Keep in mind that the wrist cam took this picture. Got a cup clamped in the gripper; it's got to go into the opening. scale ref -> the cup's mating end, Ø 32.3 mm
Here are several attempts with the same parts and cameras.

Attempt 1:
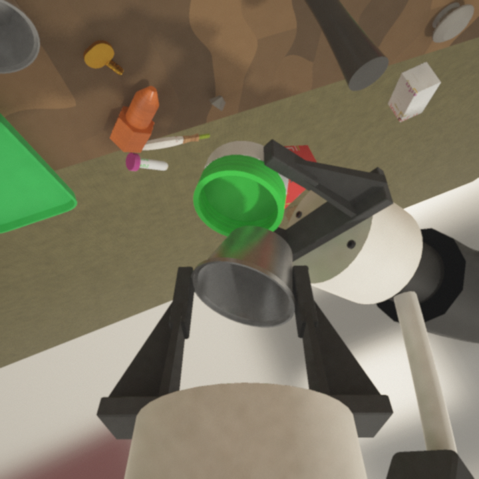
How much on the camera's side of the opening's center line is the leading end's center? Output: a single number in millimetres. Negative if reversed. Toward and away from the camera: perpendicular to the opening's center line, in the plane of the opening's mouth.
-10
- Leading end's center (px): [259, 250]

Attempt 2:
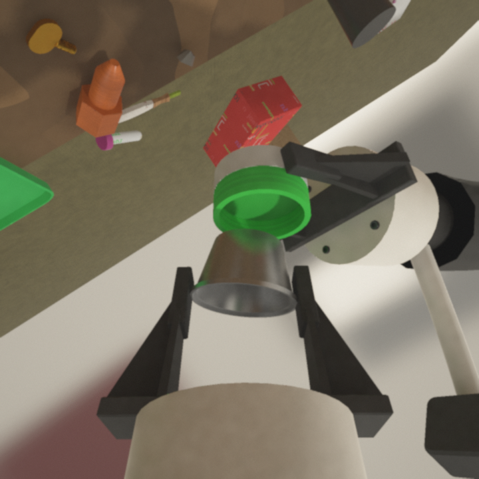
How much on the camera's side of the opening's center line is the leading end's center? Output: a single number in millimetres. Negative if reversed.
-10
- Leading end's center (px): [248, 245]

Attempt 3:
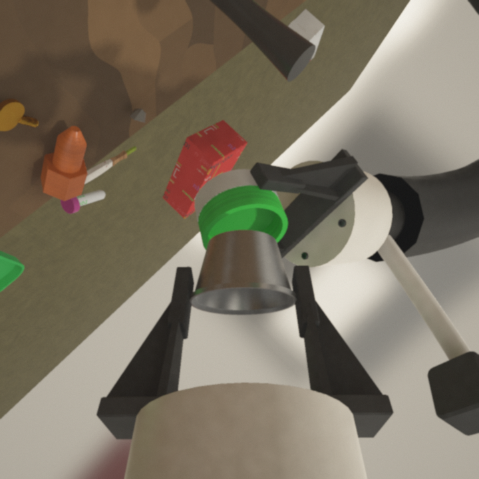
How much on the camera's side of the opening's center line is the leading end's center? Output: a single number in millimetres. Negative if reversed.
+7
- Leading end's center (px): [242, 245]

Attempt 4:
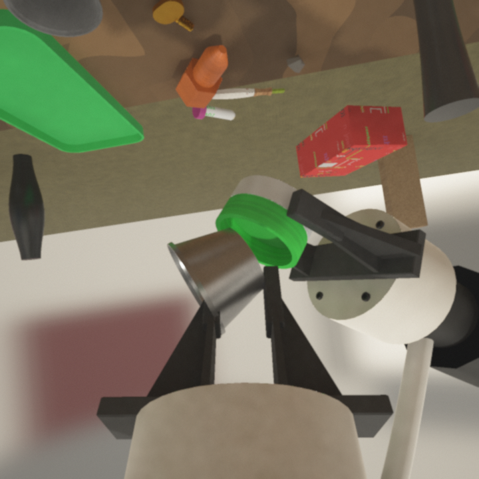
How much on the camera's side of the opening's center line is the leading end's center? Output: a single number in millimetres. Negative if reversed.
+4
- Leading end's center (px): [245, 258]

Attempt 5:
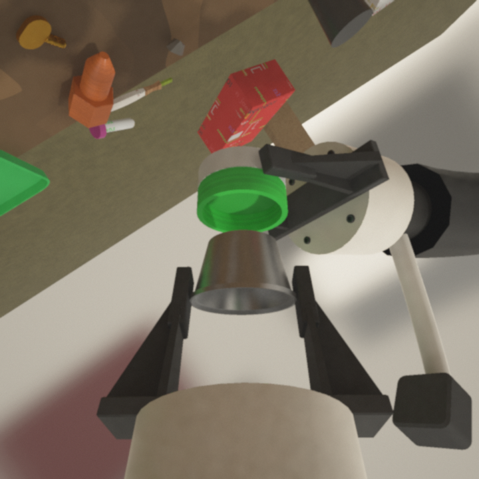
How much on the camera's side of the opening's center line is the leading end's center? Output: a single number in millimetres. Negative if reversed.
0
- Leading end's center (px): [242, 245]

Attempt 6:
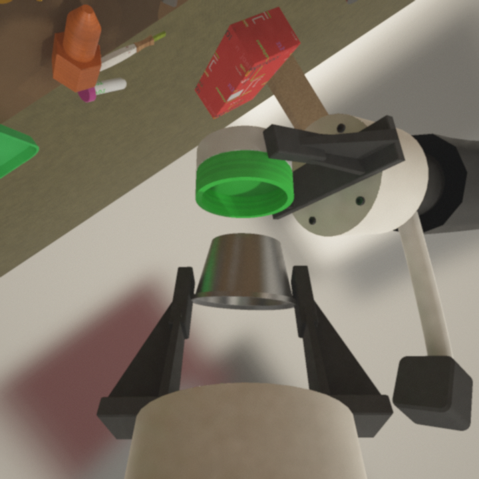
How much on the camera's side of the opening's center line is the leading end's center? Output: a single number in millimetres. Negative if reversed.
-10
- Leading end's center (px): [246, 244]

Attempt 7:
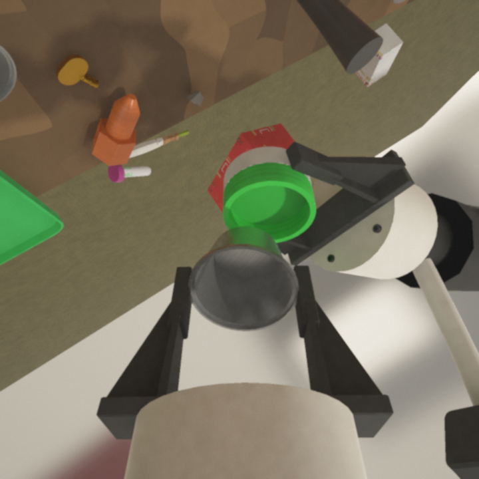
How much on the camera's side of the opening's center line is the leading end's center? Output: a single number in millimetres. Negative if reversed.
-13
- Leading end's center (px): [245, 254]

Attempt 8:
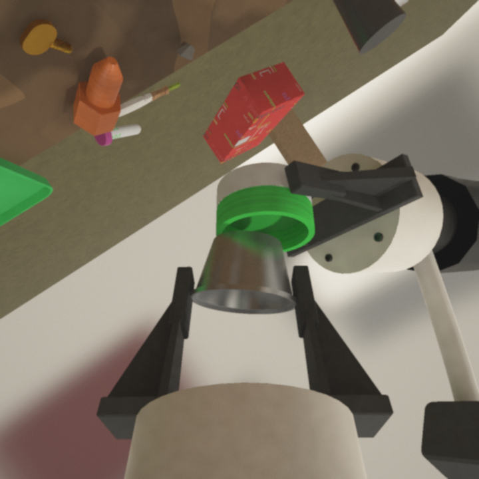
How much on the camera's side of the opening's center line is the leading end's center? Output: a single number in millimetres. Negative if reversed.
-6
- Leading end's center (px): [247, 245]
